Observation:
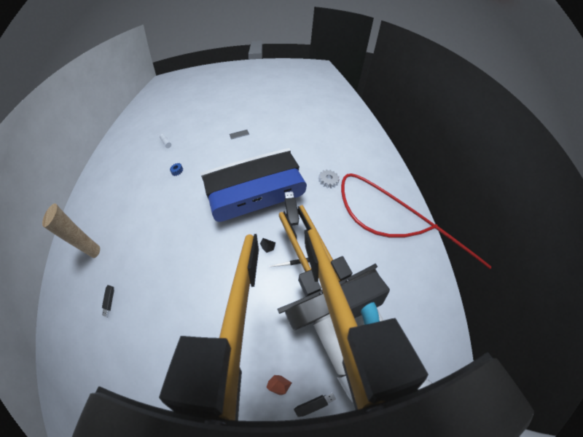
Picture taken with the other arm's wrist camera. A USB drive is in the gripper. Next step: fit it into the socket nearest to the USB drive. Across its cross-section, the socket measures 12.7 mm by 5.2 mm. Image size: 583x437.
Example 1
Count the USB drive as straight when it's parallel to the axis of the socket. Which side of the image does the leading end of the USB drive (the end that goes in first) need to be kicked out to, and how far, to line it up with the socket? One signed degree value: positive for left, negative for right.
14°
